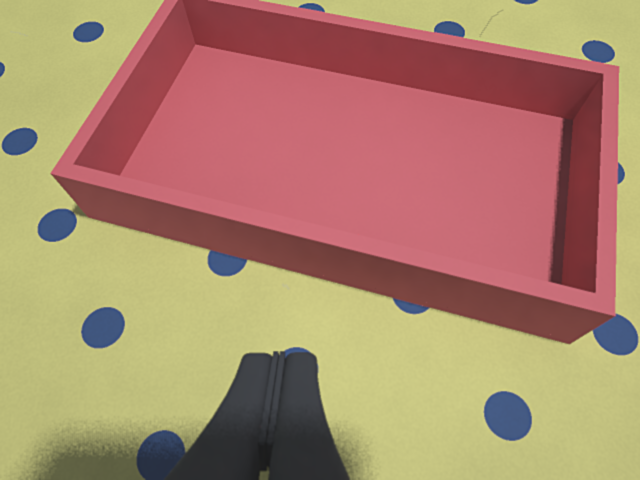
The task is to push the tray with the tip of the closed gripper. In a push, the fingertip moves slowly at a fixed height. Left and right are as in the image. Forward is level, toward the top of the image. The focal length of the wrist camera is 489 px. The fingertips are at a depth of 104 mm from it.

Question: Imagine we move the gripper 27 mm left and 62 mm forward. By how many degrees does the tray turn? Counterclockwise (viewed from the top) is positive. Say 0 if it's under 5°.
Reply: -22

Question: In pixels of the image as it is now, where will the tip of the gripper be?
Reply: (188, 136)

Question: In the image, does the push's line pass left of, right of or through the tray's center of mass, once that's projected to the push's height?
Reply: Left of it
